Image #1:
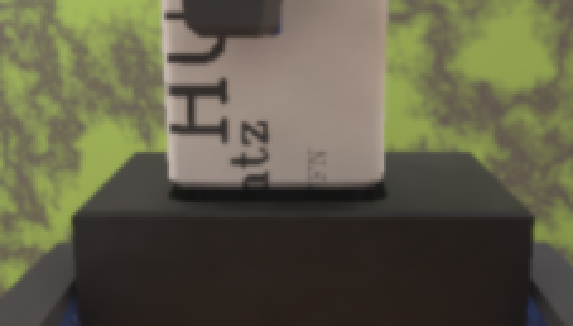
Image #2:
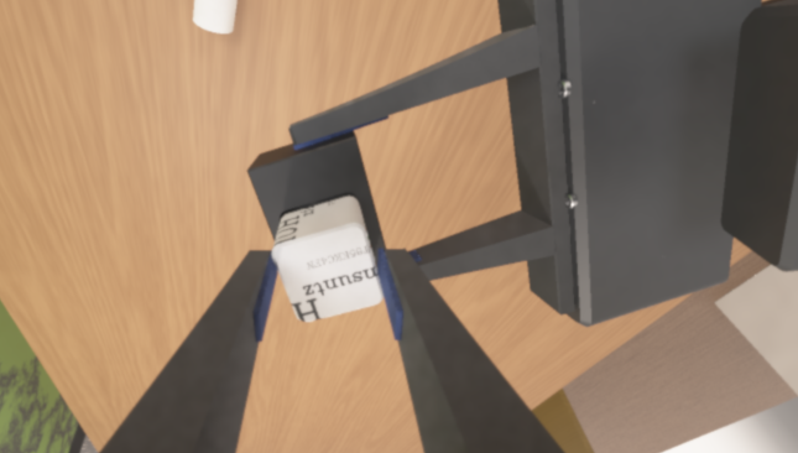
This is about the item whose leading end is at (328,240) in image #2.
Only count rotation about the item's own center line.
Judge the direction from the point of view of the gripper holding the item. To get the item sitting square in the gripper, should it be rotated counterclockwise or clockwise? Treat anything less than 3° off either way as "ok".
Clockwise
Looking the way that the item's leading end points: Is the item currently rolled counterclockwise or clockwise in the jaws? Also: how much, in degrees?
Counterclockwise, 16°
